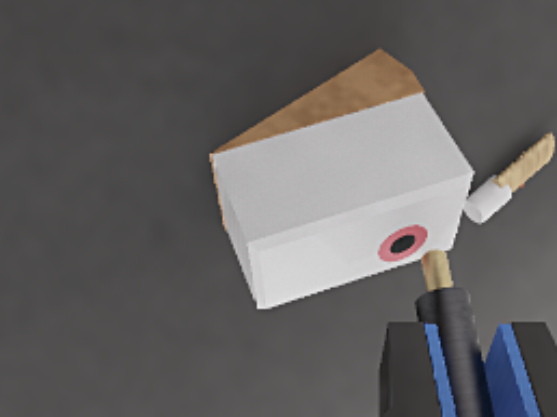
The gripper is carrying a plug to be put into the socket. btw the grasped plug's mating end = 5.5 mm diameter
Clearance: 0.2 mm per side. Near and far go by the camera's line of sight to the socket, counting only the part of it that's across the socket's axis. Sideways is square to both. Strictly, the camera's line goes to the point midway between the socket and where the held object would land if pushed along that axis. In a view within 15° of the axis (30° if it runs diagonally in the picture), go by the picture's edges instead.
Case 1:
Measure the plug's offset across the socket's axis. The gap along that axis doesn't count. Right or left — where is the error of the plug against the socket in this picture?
Right
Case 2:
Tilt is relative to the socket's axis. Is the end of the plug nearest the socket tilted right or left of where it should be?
right
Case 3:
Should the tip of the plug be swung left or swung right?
It should be swung left.
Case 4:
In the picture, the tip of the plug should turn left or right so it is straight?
left
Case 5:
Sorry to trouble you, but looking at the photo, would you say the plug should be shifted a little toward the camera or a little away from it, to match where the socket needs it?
toward
